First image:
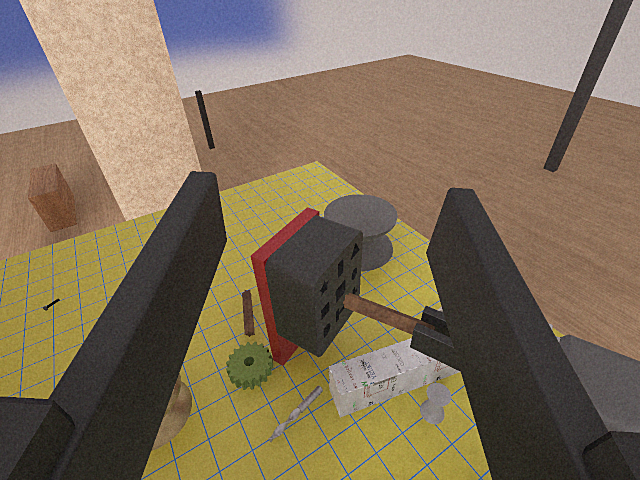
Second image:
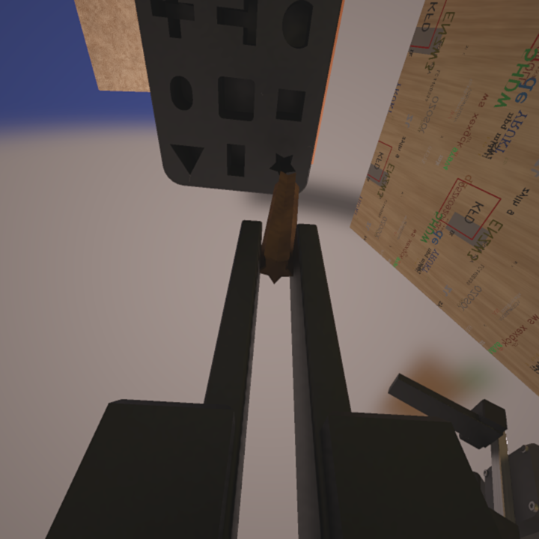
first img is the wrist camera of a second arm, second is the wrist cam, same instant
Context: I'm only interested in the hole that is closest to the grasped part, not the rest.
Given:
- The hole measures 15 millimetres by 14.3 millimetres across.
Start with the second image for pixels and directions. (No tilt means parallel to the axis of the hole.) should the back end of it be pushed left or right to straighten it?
right

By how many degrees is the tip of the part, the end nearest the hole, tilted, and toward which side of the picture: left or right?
4° to the right

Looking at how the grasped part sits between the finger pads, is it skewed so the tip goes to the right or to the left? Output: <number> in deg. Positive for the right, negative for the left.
+4

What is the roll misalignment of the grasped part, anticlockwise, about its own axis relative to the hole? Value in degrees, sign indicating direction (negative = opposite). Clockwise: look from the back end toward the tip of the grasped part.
+2
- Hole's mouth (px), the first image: (324, 287)
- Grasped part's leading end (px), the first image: (345, 299)
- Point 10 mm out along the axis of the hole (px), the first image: (335, 292)
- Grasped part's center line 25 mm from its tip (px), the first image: (376, 311)
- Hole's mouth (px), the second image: (283, 165)
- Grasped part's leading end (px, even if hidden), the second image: (287, 181)
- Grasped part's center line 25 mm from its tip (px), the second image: (284, 205)
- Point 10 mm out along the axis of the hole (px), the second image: (283, 172)
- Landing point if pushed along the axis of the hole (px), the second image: (286, 166)
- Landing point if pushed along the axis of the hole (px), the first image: (323, 289)
